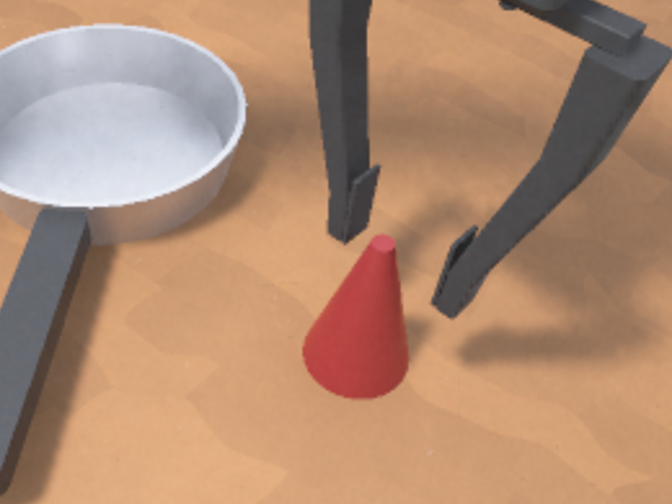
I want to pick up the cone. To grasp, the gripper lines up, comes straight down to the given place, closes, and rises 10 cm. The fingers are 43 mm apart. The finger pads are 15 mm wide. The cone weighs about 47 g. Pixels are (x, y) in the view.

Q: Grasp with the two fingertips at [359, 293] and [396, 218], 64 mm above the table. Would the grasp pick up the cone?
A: Yes.
